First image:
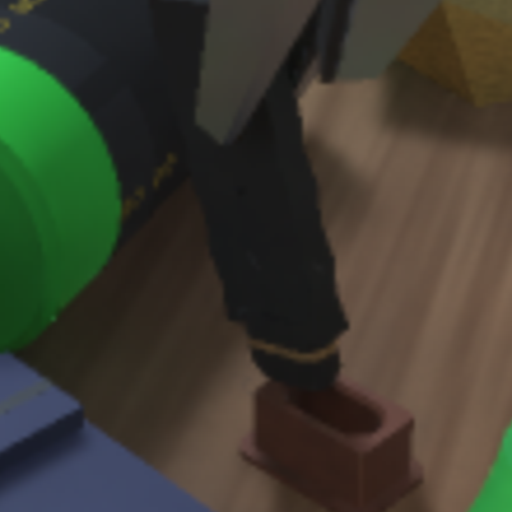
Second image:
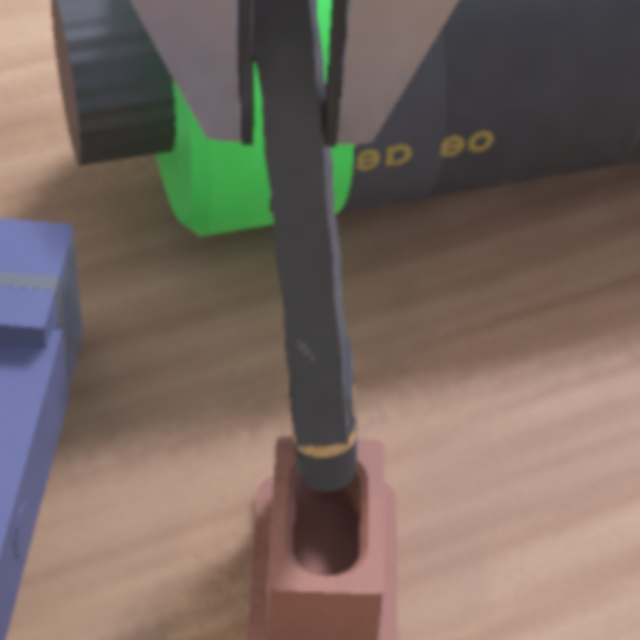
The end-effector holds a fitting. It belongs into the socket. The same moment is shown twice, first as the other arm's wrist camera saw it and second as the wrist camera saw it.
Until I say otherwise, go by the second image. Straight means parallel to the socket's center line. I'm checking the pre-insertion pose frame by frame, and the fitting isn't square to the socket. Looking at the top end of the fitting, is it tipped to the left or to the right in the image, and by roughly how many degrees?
To the left, about 7°

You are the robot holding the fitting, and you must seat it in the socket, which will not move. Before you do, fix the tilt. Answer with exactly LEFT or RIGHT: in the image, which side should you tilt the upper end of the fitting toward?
RIGHT

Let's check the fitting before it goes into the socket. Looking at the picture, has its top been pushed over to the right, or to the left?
Left

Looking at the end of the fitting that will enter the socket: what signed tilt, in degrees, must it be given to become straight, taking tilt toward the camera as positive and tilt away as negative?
-12°

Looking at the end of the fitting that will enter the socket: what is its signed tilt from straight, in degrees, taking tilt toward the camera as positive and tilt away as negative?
12°

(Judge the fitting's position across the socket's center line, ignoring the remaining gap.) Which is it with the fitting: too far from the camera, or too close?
Too far from the camera, 6.2 mm.
